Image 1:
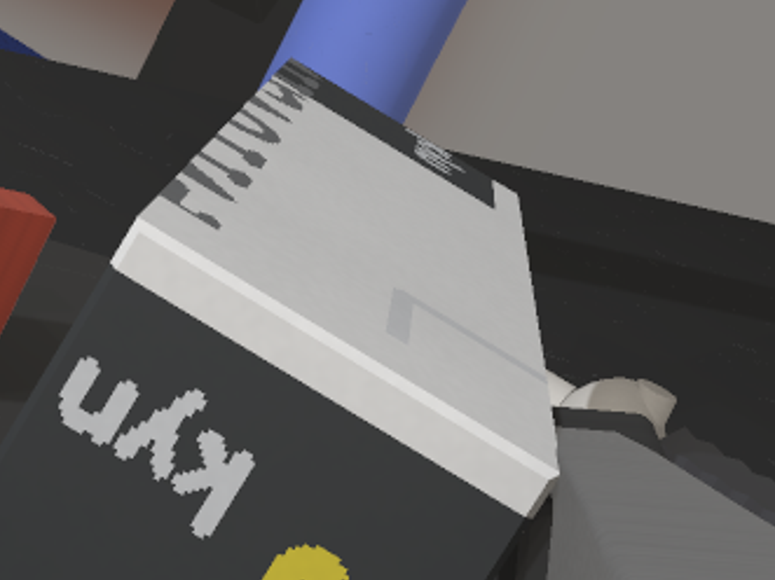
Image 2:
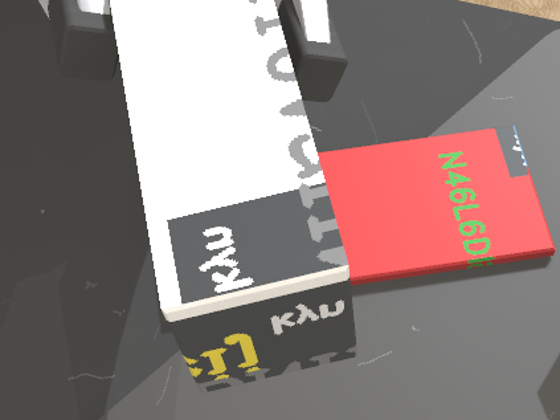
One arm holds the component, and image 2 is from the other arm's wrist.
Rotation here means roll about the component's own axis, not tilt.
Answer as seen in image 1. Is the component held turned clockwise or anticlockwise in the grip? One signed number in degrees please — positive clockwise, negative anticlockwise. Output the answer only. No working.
26
